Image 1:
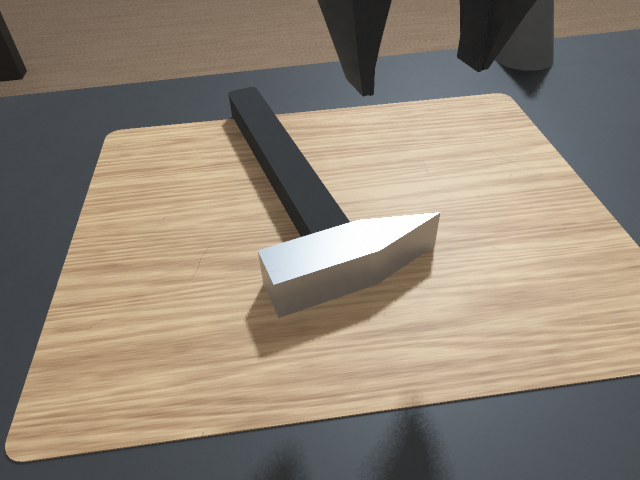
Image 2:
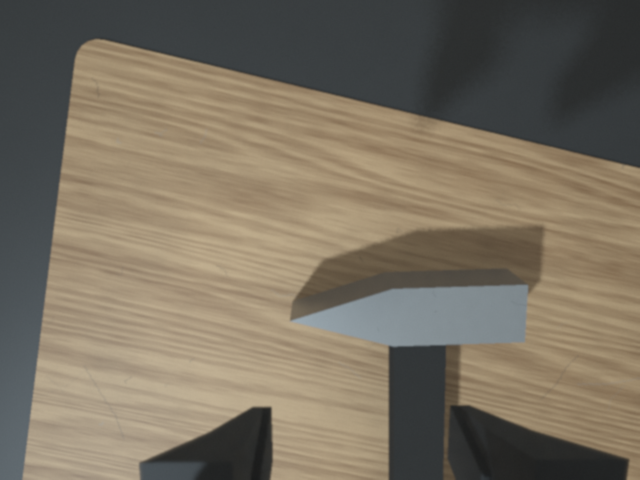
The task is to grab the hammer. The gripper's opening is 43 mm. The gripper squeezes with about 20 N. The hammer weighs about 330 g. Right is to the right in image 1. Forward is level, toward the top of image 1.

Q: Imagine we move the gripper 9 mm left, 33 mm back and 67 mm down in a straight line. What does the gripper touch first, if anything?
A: Nothing
